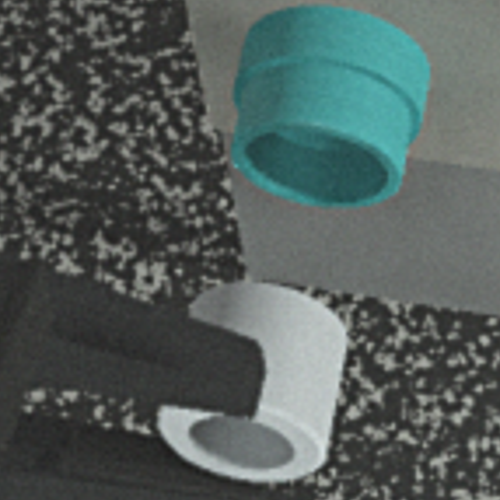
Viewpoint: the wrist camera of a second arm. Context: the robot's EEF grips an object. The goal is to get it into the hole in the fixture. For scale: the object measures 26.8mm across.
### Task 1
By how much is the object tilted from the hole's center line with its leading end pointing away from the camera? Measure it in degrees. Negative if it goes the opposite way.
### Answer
11

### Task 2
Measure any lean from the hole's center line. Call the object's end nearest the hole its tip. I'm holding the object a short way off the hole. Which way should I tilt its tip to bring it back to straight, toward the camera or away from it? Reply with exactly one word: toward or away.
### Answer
toward

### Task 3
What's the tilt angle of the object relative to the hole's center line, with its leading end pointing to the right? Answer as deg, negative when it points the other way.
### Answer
2

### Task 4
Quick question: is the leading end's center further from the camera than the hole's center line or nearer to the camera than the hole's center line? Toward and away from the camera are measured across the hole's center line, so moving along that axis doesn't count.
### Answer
nearer
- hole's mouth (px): [315, 168]
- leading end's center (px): [268, 328]
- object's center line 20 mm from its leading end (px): [243, 433]
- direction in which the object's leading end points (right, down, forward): [0.16, -0.80, 0.57]
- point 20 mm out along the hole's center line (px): [296, 264]
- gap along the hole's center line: 37 mm
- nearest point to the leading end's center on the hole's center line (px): [278, 354]
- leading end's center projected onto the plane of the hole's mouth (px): [307, 136]
